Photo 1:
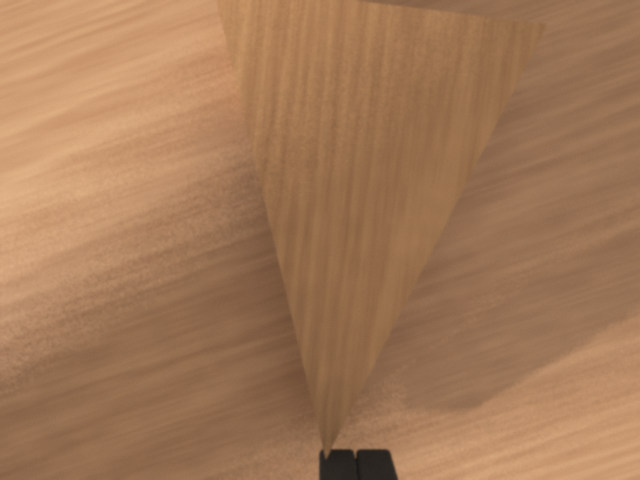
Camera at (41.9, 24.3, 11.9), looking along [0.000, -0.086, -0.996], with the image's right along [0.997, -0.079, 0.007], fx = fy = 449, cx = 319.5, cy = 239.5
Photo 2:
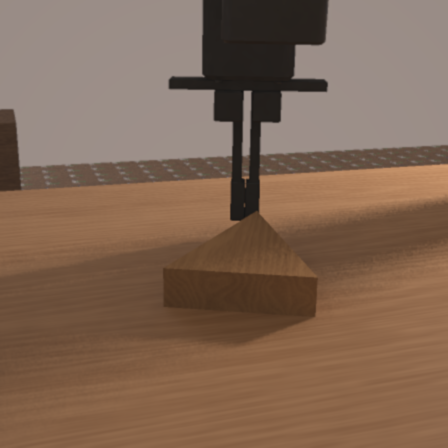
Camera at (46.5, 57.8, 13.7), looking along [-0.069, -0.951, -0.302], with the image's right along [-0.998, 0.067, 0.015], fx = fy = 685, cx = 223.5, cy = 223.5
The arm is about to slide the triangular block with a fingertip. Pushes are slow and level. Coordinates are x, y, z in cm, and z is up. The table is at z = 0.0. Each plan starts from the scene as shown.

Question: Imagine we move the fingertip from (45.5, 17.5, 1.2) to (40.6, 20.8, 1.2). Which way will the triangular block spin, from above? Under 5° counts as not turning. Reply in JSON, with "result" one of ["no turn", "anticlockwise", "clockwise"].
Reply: {"result": "clockwise"}

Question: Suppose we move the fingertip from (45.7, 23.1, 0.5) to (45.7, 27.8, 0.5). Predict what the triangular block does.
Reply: It slides, and turns counterclockwise by about 20° (seen from above).

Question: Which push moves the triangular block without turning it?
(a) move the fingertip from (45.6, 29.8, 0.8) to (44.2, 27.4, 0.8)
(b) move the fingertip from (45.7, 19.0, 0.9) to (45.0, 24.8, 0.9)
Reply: (a)

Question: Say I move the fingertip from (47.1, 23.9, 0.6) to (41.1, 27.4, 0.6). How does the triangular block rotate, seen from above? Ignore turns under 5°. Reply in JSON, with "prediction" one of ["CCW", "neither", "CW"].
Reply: {"prediction": "CCW"}

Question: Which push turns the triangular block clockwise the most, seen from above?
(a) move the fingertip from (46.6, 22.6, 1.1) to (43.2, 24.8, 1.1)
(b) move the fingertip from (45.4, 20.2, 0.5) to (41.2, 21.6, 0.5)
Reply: (b)
